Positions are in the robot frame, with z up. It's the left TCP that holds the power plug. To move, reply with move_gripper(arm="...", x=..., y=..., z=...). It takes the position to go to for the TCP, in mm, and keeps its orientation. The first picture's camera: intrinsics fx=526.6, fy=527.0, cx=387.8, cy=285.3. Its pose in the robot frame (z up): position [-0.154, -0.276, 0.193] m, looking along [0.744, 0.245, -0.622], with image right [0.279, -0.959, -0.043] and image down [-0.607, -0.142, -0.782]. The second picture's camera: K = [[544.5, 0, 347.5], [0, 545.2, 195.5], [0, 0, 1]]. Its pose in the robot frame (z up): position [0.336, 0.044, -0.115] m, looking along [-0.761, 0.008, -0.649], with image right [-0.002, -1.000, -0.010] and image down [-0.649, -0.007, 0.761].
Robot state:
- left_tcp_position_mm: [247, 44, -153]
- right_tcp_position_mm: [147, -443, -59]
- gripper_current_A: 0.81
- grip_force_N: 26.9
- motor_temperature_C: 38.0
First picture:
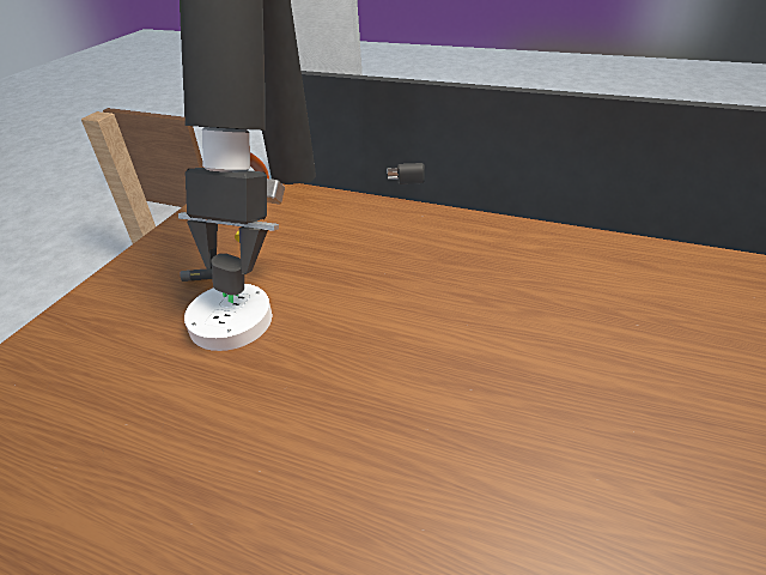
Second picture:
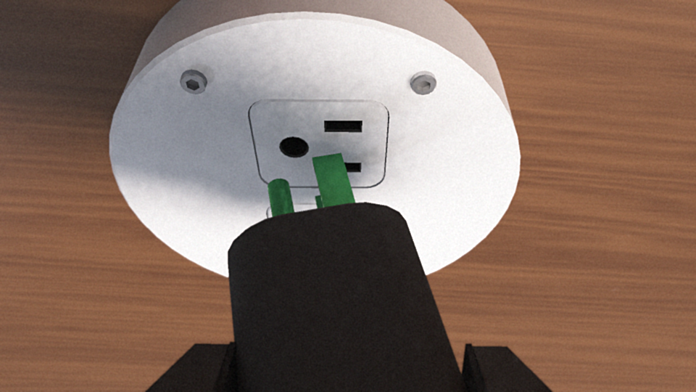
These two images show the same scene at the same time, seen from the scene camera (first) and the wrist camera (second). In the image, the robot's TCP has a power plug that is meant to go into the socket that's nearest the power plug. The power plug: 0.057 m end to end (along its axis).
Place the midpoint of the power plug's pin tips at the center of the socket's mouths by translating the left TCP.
move_gripper(arm="left", x=251, y=41, z=-159)
